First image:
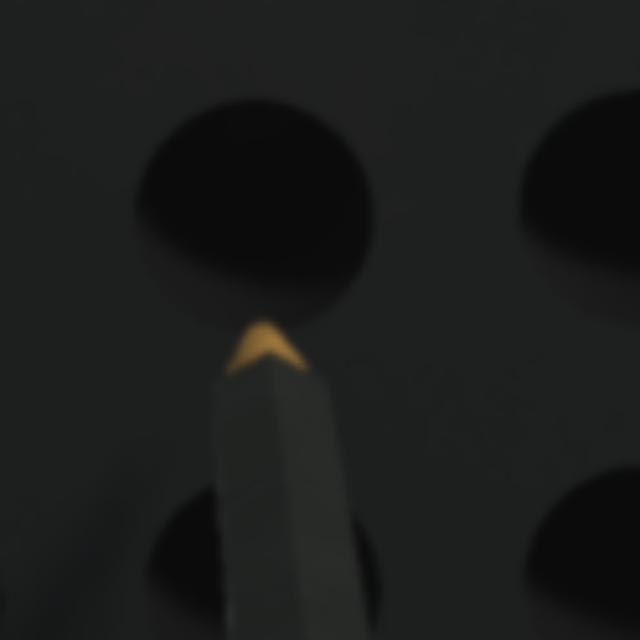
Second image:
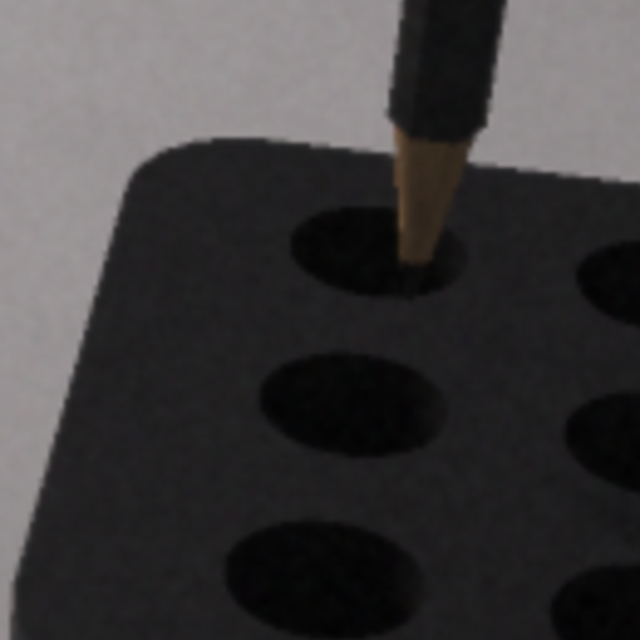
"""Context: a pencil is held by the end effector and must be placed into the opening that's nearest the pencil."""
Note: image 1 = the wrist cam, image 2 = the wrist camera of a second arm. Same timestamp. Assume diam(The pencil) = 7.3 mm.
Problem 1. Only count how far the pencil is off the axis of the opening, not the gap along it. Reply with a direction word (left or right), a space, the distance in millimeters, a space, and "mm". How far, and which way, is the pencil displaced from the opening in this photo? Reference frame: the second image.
right 3.1 mm
